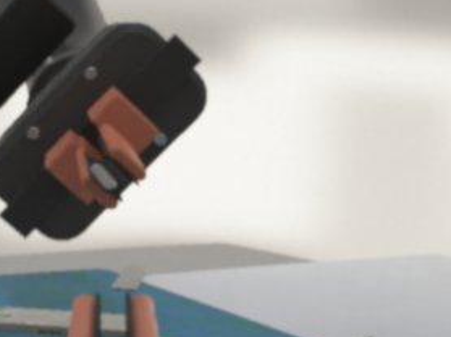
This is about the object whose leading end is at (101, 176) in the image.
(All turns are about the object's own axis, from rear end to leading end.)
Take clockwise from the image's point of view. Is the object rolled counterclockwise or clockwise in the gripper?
Clockwise
